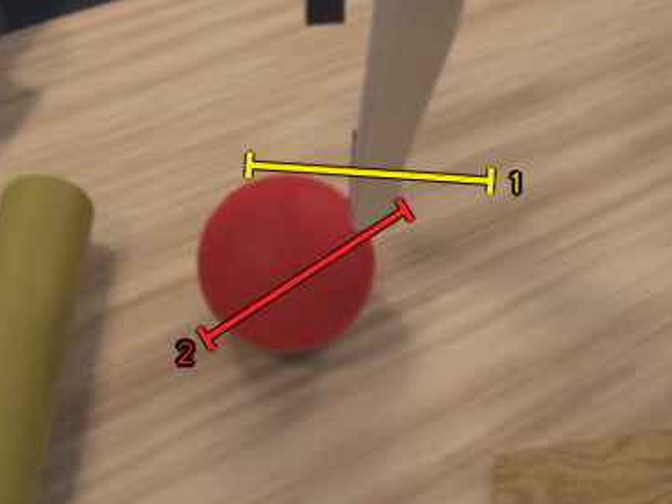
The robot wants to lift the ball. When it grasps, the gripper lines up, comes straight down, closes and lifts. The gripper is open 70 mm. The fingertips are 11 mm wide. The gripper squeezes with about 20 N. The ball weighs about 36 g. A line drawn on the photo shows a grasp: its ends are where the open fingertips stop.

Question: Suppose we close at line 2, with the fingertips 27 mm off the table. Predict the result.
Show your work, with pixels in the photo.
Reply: Open fingertips: [206, 338] and [404, 210]
Way in: clear.
The fingers overlap it by 21 mm from their tips.
Width at the pads: 46 mm
Once gripped, the pads press on it about 15° from head-on.
Weight: about 36 g
Center of mass: [286, 263], 8 mm horizontally from the middle of where it's gripped
The pads can hold that.
Answer: It's held firmly, and lifts cleanly.
